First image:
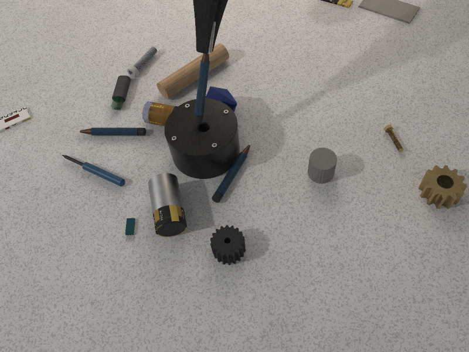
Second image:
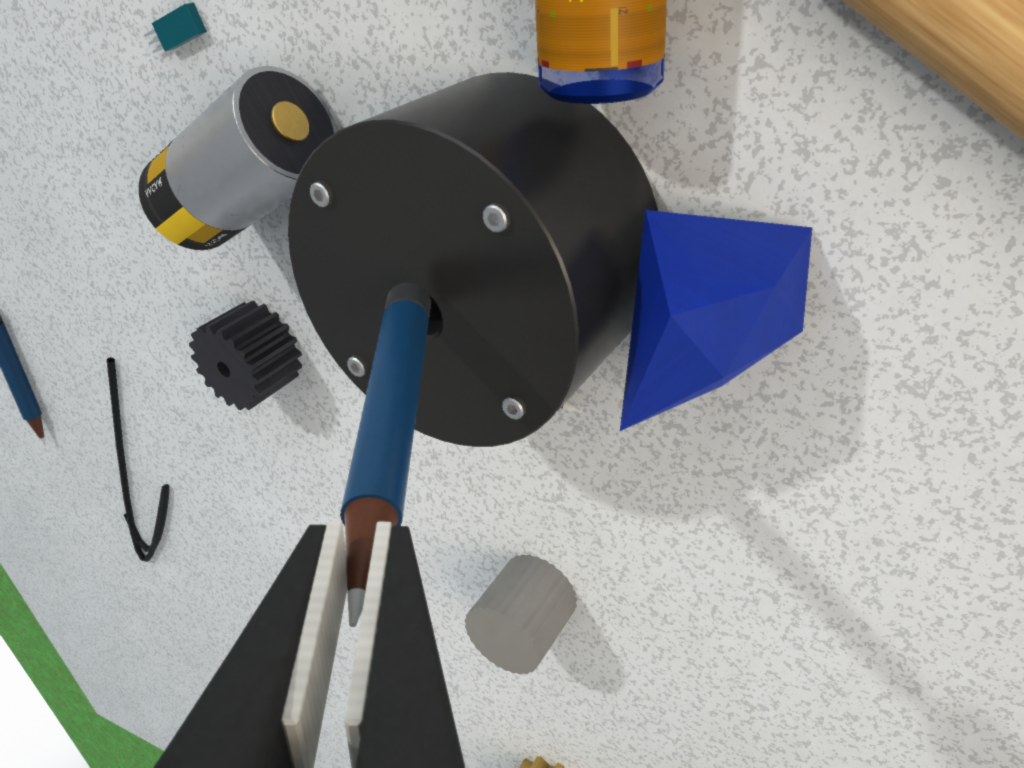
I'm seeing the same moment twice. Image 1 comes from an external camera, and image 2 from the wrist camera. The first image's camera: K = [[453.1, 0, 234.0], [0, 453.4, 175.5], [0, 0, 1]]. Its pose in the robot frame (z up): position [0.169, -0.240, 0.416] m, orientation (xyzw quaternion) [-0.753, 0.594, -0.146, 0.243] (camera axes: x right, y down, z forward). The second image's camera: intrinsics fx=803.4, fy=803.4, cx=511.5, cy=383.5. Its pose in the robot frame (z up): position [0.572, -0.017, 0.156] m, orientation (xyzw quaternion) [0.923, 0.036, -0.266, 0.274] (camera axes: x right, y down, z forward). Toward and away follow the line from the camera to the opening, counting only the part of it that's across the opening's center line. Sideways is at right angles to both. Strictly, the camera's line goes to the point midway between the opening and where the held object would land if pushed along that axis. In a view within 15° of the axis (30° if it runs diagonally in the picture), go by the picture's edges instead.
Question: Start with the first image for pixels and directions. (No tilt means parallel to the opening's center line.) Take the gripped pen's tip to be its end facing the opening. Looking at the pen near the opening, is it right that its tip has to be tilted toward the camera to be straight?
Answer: No

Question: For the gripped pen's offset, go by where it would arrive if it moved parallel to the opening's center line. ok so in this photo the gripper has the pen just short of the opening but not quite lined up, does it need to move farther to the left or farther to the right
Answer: farther to the right

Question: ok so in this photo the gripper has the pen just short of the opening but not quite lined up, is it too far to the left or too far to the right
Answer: too far to the left

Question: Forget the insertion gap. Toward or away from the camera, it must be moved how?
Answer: Toward the camera

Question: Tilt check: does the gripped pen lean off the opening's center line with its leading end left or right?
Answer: left

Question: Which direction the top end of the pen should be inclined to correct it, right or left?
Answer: It should be inclined to the left.

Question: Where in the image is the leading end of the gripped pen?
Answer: [198, 121]

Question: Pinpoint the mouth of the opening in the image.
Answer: [203, 127]

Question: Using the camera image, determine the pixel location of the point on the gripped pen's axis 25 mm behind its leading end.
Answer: [200, 99]

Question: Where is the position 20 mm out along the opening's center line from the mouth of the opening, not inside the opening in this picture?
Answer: [201, 115]

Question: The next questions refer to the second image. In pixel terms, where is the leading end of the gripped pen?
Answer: [409, 299]

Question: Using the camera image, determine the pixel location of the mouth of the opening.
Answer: [417, 313]

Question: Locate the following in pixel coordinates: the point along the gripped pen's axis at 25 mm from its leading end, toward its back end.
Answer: [398, 362]

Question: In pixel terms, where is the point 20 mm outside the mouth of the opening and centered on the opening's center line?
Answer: [363, 352]

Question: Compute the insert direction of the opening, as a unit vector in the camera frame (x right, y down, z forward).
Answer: [0.51, -0.49, 0.71]

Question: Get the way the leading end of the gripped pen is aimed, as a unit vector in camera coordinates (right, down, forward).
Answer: [-0.01, -0.59, 0.81]

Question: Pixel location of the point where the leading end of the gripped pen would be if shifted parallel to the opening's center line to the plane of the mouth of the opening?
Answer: [422, 290]

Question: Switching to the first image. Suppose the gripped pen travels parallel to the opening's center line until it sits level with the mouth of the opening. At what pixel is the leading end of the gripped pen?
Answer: [198, 124]

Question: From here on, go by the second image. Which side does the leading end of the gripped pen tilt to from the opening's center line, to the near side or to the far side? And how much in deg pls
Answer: 24° to the far side
